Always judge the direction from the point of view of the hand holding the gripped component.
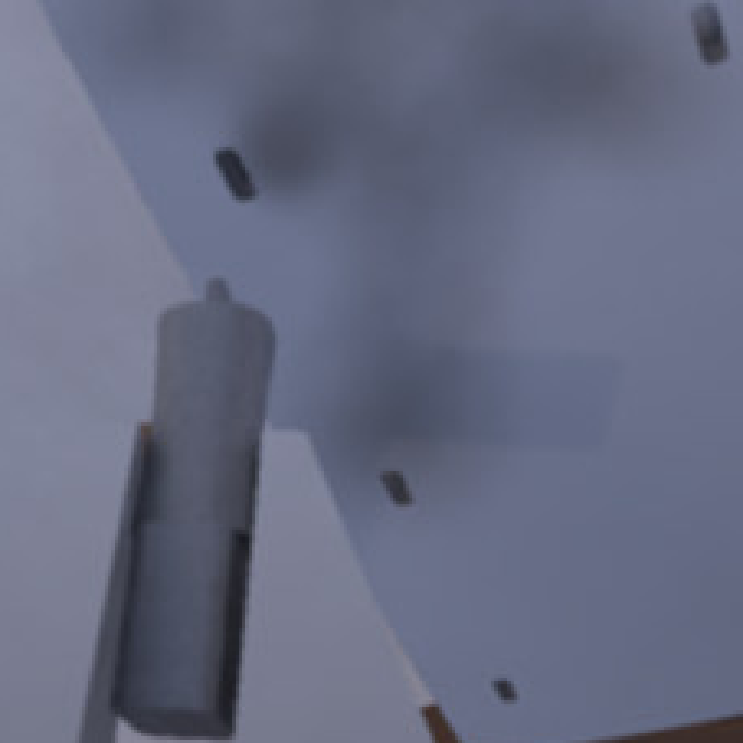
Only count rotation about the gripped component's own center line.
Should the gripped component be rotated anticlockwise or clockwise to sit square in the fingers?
Clockwise
